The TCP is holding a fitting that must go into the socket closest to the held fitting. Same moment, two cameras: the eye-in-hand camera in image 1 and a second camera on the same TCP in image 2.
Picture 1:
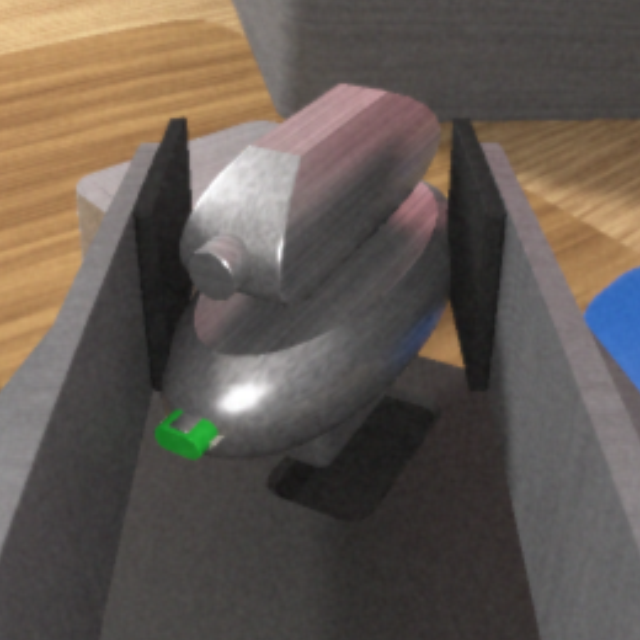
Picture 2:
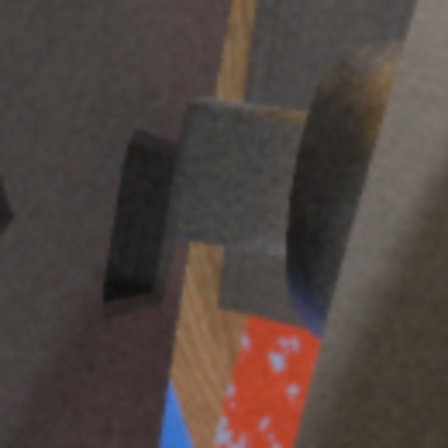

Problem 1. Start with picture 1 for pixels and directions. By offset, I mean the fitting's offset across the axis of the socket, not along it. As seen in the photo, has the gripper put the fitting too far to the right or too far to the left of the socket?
It has put it too far to the left.
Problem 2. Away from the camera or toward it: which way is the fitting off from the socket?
away
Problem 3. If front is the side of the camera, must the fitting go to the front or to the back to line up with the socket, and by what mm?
To the front, 3.8 mm.
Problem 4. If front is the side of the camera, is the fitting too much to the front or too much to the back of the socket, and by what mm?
Too much to the back, 3.8 mm.
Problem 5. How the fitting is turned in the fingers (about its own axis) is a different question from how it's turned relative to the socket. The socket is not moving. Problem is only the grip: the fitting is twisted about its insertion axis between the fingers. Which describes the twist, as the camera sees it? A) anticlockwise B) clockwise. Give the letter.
B
